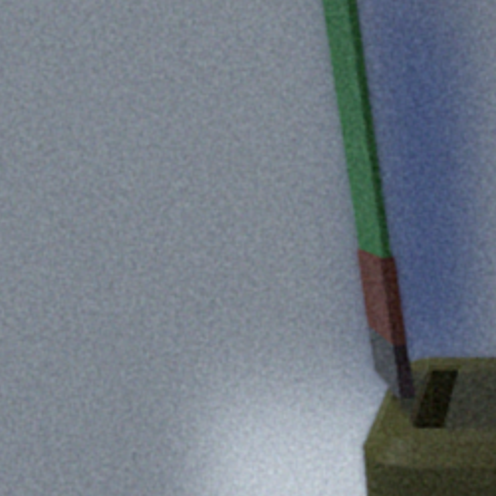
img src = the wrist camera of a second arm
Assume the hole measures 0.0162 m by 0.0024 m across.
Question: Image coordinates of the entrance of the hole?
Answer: (436, 394)
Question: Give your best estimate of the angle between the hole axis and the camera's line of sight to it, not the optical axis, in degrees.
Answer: 73°
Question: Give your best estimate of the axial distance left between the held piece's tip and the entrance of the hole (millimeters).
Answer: 1 mm
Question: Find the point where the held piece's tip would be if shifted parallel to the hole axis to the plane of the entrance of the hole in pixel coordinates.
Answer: (394, 398)
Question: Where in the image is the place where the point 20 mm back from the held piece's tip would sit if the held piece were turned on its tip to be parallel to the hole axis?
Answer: (375, 106)
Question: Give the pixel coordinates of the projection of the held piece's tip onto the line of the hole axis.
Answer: (436, 379)
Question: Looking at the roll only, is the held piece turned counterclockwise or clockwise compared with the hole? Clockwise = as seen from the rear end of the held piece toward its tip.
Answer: counterclockwise
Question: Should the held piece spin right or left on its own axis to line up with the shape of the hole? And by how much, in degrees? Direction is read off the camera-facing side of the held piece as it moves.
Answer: left, 17°
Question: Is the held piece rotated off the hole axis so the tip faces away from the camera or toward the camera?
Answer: toward
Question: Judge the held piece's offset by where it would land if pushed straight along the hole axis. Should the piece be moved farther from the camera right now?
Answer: Yes
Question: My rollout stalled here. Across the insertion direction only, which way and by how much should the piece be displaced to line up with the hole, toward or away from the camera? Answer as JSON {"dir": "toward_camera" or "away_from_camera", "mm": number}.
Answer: {"dir": "away_from_camera", "mm": 1}
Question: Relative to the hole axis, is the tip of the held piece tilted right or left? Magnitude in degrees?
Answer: right, 5°
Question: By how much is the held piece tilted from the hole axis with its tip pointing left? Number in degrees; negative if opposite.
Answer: -5
